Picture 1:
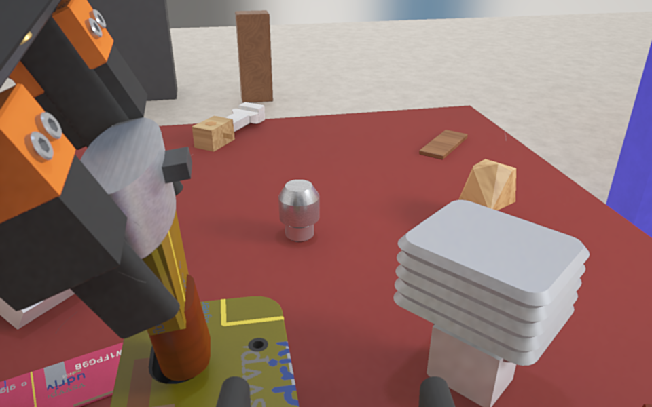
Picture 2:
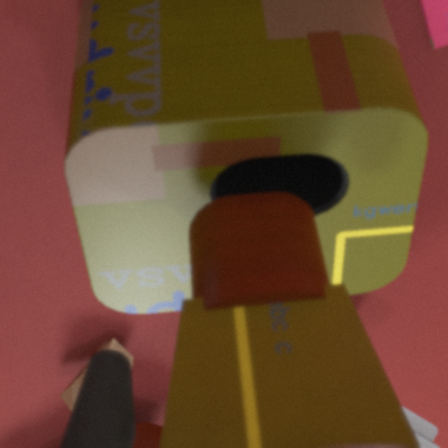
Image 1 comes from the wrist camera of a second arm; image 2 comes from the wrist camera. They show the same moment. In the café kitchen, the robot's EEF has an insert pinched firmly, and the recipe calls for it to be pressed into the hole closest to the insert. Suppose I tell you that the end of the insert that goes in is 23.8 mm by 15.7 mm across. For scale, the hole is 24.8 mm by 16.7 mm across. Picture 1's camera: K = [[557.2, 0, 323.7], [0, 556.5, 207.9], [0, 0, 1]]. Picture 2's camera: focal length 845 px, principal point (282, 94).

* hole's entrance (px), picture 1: (178, 354)
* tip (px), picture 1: (187, 354)
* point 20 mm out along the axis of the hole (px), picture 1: (170, 307)
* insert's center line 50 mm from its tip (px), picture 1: (144, 223)
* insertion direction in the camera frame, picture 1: [0.00, 0.88, 0.48]
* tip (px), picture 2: (251, 224)
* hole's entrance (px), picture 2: (280, 189)
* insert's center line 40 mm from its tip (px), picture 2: (278, 409)
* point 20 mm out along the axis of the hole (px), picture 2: (293, 276)
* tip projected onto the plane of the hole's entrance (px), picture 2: (249, 204)
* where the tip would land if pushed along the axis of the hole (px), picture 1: (189, 365)
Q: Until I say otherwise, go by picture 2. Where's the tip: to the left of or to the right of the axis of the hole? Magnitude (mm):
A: left, 6.2 mm
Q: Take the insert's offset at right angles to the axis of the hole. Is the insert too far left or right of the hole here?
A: left
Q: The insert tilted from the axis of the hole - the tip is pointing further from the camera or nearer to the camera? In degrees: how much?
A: further, 7°
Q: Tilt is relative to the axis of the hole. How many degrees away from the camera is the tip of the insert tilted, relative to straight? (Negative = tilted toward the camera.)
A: 7°
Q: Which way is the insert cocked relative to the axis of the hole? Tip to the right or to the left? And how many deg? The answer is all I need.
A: left, 1°
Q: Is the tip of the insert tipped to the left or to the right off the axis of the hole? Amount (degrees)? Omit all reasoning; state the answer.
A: left, 1°
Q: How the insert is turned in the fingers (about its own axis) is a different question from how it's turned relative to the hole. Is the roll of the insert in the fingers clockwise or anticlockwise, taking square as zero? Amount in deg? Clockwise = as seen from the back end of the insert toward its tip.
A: 0°
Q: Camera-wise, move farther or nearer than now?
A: Nearer
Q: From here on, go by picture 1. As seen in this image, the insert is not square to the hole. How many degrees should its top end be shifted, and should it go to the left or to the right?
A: 7 degrees, to the right
